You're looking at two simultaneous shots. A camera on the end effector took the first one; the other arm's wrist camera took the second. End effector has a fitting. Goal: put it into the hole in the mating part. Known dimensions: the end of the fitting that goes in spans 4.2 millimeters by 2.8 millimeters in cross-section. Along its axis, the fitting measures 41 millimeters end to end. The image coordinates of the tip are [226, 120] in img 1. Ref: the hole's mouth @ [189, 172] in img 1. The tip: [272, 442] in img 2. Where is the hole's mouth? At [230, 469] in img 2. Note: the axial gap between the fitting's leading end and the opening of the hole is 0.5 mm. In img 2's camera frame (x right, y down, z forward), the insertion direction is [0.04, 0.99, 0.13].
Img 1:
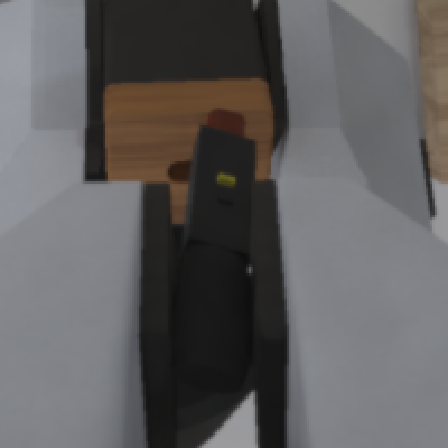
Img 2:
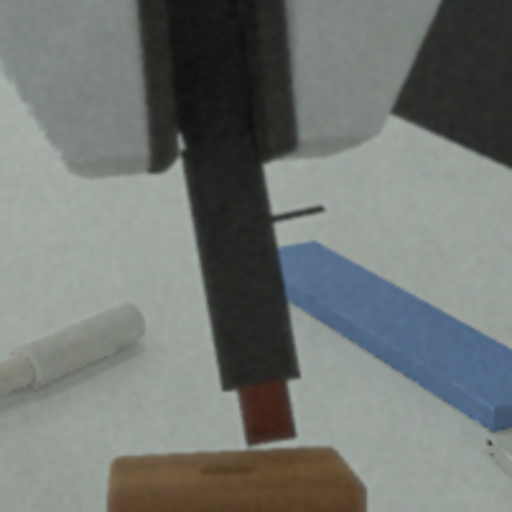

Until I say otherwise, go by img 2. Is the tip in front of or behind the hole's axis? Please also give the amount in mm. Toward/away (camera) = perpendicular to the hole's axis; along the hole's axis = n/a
8.4 mm behind
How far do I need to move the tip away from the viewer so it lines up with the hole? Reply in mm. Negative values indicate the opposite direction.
-8.4
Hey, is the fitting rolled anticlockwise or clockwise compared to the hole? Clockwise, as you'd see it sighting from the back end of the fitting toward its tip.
clockwise
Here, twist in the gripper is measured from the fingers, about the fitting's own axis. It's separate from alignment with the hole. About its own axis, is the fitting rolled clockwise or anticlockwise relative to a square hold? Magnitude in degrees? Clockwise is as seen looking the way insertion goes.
18 deg clockwise
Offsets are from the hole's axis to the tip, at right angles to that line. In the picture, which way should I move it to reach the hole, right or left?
left
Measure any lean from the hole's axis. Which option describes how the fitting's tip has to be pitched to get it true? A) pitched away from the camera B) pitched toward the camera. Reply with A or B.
A
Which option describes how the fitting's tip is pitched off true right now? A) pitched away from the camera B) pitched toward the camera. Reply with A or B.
B
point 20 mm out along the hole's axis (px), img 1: [201, 309]
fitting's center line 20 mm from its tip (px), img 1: [218, 225]
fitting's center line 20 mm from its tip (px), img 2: [230, 206]
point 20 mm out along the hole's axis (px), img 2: [220, 208]
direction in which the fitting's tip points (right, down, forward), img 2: [0.17, 0.98, -0.05]
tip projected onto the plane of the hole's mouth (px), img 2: [272, 448]
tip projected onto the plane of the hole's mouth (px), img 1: [226, 117]
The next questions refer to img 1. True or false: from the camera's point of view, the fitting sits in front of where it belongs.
True
